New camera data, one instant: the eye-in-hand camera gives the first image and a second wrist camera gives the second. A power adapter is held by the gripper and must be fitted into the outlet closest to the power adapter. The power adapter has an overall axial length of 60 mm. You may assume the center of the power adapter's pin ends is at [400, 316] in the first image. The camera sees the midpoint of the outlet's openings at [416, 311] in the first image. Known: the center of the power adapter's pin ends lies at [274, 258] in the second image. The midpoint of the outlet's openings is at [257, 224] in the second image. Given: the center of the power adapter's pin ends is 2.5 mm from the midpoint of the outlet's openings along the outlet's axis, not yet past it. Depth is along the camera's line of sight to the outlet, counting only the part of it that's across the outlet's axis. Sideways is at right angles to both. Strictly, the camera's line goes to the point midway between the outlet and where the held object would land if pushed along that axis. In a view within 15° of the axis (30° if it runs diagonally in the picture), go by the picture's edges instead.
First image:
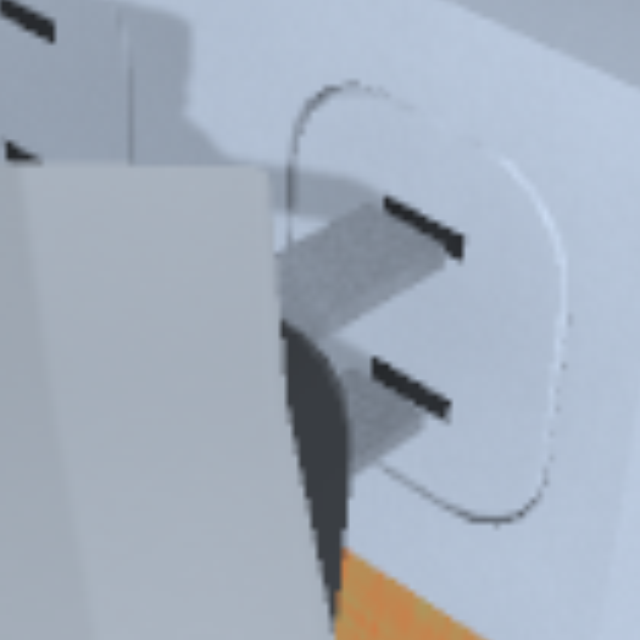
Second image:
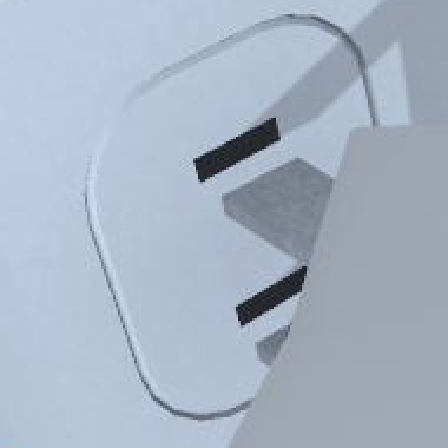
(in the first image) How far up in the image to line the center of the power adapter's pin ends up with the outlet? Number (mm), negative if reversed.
-0.3
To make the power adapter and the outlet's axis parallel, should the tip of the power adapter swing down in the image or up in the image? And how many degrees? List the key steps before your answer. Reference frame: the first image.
Tip at [400, 316]
10 mm back along its center line: [290, 383]
If it were straight, that would be at [290, 385]
The difference has a component of 1.7 px up in the image
At about 16.82 px/mm, that's 1.7 / 16.82 = 0.1 mm
Its back end leans asin(0.1 / 10) = 1° that way, so its tip points down in the image
Final answer: 1 degree up
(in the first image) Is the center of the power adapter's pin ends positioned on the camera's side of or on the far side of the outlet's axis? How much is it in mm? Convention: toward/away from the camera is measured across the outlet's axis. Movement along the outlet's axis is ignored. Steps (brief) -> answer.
The first image: tip at [400, 316], outlet at [416, 311]
The second image: tip at [274, 258], outlet at [257, 224]
Let g be the gap along the axis, d the offset away from the first image's camera, and s the offset downward in the first image
s ≈ -0.3 mm
In the first image it looks 1.0 mm out along the axis: 0.77 g + 0.63 d = 1.0
In the second image it looks 1.4 mm across the axis (down is positive): -0.97 d + 0.25 s = 1.4
Solving: g = 2.5 mm, d = -1.5 mm
Final answer: 1.5 mm to the camera's side
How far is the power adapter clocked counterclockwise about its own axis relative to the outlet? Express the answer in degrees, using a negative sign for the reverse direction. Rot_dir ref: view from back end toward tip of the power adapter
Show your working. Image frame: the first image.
Across its tip, its midline runs from [363, 293] to [438, 339]
Matched to the outlet, that would run from [363, 294] to [438, 338]
So it's rolled about 2° clockwise
Final answer: -2
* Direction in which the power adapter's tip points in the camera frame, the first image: [0.69, -0.43, 0.58]
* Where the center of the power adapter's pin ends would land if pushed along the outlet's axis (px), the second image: [252, 244]
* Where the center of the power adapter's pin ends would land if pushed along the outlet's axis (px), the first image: [427, 299]
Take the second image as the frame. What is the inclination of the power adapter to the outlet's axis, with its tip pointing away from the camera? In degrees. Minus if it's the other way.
-1
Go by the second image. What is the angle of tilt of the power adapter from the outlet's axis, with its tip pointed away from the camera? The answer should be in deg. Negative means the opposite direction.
-1
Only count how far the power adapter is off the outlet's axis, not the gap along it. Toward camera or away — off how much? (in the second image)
0.6 mm away from the camera.
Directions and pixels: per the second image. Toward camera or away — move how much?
0.6 mm toward the camera.
